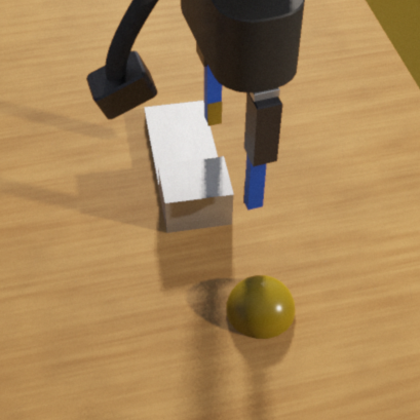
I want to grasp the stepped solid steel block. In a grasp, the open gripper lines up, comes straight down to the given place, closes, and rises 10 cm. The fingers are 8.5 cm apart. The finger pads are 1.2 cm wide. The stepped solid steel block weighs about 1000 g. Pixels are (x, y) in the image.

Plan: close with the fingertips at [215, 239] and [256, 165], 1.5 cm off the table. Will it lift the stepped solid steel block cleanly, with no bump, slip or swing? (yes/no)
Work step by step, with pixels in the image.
Way in: clear.
The fingers overlap it by 2.0 cm from their tips.
They meet a corner or a slope.
That's too steep for friction to hold.
Answer: no
